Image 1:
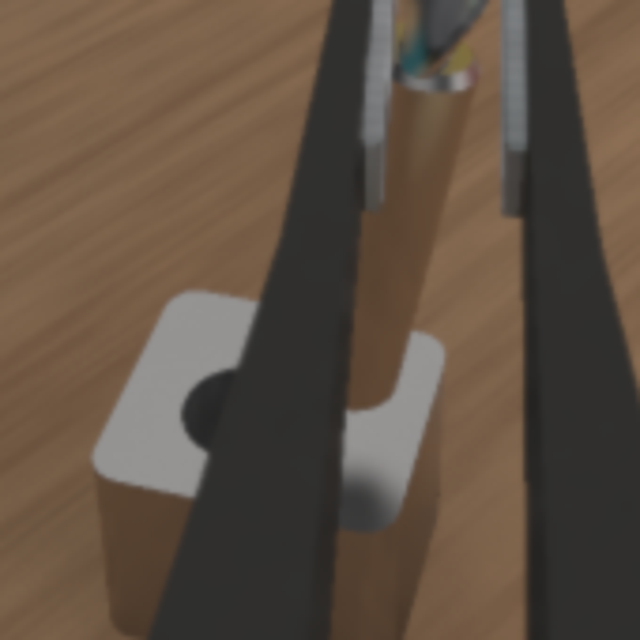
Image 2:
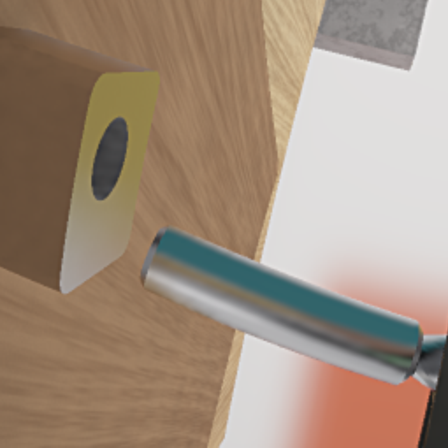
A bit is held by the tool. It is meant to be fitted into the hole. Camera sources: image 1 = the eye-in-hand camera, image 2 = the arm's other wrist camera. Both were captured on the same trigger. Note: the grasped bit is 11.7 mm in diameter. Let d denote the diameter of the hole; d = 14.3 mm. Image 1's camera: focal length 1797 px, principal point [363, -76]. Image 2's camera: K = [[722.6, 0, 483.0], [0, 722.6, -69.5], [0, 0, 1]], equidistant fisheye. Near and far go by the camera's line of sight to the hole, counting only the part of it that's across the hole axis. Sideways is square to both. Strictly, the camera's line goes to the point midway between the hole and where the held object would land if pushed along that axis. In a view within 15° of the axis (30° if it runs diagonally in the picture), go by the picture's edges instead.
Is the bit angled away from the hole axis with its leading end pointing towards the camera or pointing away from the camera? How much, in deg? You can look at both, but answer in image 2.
towards, 8 degrees

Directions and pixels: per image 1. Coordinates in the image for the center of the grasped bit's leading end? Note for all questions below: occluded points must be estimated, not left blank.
[343, 380]

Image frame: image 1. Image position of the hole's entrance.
[242, 411]

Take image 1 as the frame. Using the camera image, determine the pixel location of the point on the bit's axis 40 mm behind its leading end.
[416, 86]

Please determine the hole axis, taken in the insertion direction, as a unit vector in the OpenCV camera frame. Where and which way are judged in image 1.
[-0.01, 0.85, 0.53]

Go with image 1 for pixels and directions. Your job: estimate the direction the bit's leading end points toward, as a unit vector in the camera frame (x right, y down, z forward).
[-0.19, 0.86, 0.48]

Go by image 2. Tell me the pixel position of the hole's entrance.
[110, 159]

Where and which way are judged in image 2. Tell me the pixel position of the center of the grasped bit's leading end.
[151, 253]

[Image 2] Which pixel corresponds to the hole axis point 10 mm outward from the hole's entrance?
[166, 177]

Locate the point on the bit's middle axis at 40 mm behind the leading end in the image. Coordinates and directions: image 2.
[385, 346]

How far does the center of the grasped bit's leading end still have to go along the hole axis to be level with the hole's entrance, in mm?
10.2 mm

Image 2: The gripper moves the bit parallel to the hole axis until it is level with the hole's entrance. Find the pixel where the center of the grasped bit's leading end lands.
[93, 233]

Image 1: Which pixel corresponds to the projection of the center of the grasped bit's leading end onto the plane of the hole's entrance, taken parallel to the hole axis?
[343, 444]
